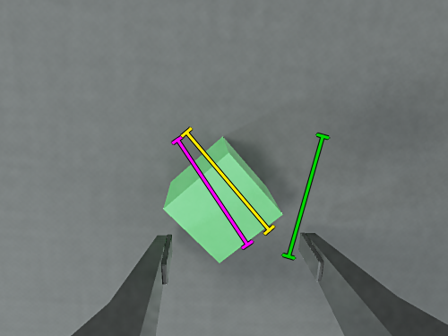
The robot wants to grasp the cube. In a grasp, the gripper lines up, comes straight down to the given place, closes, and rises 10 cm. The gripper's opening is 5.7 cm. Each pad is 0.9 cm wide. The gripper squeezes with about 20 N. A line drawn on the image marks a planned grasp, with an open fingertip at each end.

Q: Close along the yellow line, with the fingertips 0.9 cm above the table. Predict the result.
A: It's held firmly, and lifts cleanly.
